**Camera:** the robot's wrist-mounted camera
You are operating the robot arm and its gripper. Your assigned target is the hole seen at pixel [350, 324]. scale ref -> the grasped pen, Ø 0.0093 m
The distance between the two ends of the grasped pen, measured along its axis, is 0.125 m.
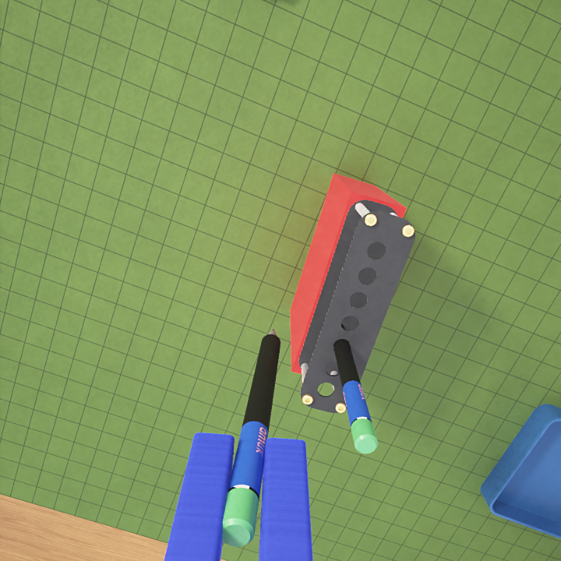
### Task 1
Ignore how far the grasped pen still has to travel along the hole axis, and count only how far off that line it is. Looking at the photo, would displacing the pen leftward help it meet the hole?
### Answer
No
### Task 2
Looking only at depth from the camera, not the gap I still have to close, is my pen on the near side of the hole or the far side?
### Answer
It's on the near side.
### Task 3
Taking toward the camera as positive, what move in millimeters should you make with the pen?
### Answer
-14 mm
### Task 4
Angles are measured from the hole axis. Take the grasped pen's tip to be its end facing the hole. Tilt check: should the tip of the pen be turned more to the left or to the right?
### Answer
left
